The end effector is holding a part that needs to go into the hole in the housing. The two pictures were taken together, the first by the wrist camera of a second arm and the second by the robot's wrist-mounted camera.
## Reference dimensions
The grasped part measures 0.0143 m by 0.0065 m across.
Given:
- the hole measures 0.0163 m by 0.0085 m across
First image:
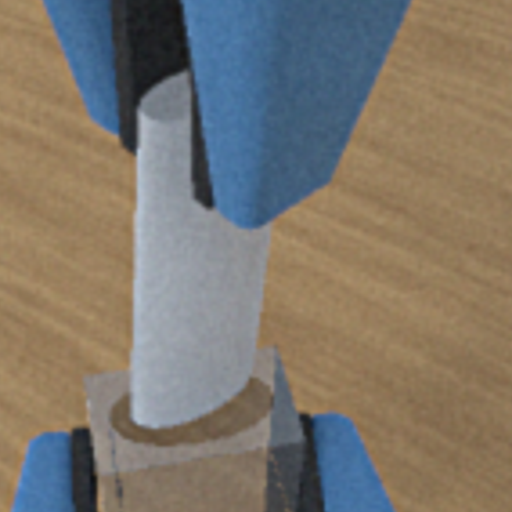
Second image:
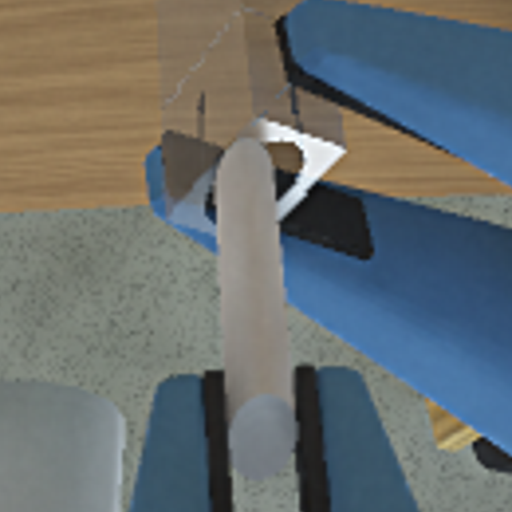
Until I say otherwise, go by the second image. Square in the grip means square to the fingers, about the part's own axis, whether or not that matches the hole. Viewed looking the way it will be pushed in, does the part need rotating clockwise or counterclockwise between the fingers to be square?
counterclockwise
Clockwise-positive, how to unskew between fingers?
-3°
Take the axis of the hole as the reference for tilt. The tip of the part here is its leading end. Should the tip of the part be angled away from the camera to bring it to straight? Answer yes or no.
no
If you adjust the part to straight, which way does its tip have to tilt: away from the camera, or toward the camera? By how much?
Toward the camera, 6 degrees
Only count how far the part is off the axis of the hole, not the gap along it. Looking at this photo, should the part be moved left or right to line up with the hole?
It should be moved right.
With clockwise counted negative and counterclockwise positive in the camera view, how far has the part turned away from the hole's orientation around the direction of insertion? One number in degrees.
+28°
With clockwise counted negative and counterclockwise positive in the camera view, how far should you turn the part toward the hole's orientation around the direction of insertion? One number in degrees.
-28°
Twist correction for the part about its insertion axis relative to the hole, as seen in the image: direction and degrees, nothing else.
clockwise 28°
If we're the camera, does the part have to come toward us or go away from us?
away from us
